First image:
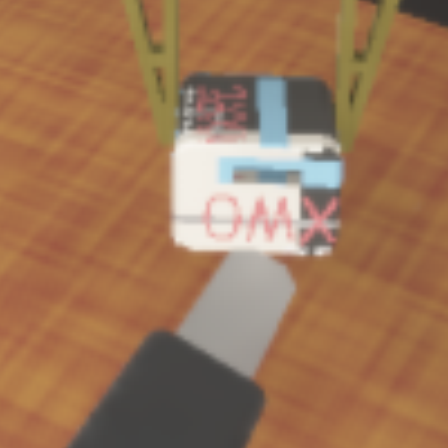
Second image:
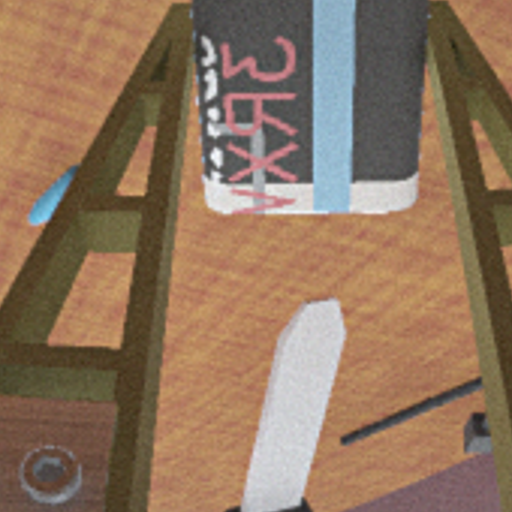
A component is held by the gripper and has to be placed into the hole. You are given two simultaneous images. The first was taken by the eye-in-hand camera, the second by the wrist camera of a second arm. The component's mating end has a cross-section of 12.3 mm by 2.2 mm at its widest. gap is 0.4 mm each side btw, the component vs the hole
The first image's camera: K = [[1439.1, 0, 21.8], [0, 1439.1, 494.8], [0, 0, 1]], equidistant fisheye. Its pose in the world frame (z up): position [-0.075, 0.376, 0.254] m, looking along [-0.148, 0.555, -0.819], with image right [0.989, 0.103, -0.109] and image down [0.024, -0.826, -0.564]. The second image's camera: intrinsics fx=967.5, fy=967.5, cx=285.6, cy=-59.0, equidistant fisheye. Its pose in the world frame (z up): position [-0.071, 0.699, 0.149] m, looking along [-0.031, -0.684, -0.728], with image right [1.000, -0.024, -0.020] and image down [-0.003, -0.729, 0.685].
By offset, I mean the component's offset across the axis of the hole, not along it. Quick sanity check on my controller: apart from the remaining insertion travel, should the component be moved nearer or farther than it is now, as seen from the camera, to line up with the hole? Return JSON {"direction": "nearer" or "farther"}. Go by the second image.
{"direction": "nearer"}
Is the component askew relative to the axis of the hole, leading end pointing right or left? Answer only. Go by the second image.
right
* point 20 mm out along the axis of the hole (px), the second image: [322, 284]
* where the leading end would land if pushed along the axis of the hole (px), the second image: [321, 176]
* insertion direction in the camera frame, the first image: [0.13, -0.59, 0.79]
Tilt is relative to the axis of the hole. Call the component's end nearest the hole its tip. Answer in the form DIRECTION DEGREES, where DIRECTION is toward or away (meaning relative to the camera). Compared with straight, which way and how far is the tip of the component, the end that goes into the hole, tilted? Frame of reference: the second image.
away 10
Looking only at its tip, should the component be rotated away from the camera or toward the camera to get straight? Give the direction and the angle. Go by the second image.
Toward the camera, 10°
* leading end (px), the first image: [268, 259]
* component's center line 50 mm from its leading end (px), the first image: [209, 363]
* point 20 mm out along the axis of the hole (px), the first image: [269, 222]
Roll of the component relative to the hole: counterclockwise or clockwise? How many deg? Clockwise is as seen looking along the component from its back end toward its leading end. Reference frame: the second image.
clockwise, 26 degrees
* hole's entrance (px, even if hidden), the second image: [323, 190]
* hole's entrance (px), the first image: [267, 176]
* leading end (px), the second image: [321, 299]
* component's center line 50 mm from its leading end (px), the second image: [273, 493]
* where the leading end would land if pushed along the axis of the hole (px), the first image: [266, 194]
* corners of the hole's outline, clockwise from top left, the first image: [232, 167], [303, 170], [302, 185], [231, 182]
